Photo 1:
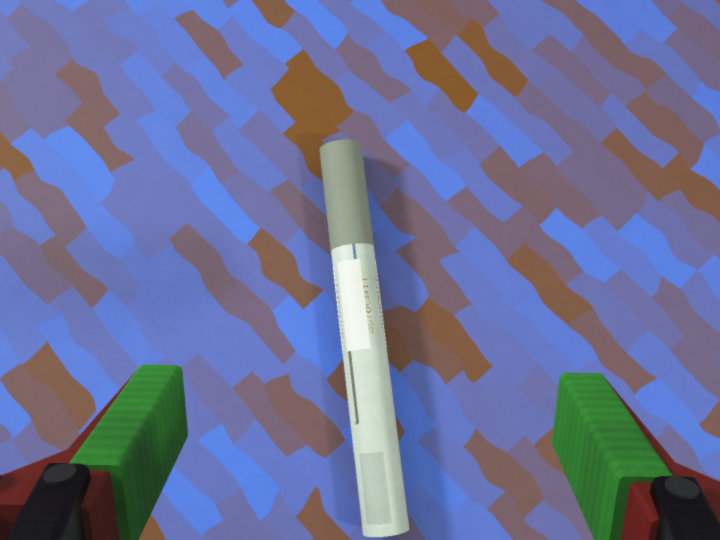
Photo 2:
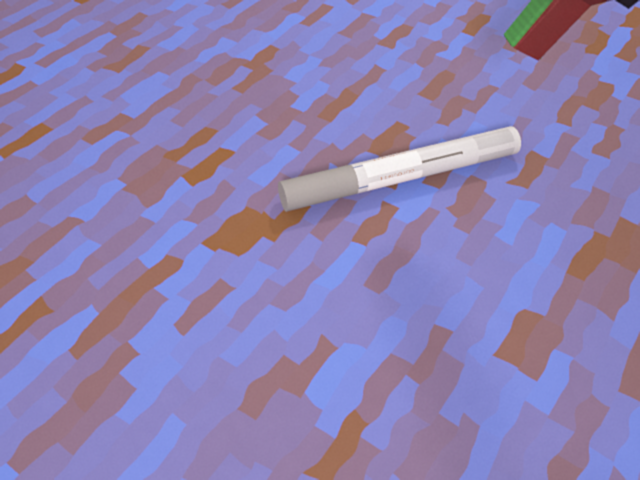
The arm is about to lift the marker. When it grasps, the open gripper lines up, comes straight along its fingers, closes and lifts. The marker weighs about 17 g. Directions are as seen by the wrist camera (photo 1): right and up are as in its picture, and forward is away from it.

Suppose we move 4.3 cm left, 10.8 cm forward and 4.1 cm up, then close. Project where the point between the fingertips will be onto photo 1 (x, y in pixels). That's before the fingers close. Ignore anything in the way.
(251, 235)

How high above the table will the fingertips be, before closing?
0.8 cm

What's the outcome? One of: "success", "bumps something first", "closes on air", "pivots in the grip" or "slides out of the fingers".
bumps something first

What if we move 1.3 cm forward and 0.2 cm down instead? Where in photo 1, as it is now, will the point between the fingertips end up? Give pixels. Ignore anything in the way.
(368, 401)

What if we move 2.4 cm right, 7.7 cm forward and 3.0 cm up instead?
(441, 265)

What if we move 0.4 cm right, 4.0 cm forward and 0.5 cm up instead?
(383, 356)

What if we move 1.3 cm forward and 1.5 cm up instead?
(368, 330)
